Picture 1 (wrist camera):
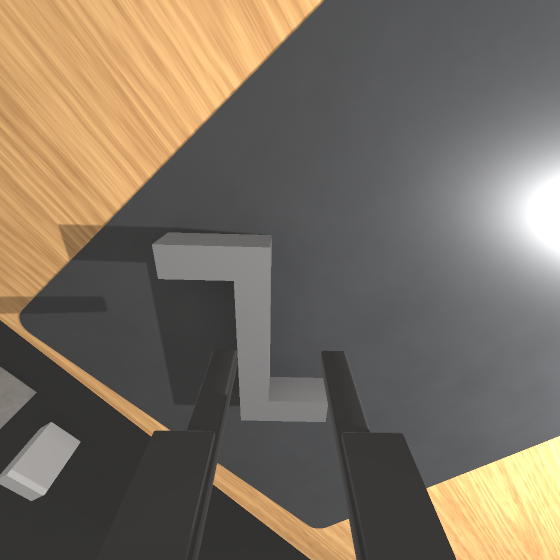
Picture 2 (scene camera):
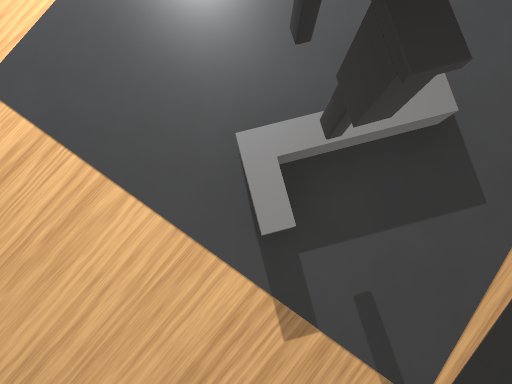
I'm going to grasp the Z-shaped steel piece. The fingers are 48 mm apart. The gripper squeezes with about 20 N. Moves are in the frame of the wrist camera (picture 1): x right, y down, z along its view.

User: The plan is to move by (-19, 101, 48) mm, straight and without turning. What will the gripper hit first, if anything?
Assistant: Nothing

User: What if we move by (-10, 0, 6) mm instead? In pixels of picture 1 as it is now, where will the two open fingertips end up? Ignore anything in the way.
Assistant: (222, 353) and (302, 354)

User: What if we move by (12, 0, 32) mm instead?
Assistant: (262, 343) and (331, 344)

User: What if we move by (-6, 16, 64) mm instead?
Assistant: (242, 354) and (301, 355)

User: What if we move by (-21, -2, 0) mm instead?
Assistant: (201, 352) and (284, 353)

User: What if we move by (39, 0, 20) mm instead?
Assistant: (302, 348) and (375, 348)

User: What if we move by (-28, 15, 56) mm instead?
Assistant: (213, 355) and (274, 356)

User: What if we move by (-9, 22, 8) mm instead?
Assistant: (224, 388) and (303, 389)

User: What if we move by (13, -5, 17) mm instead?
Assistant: (262, 341) and (337, 342)
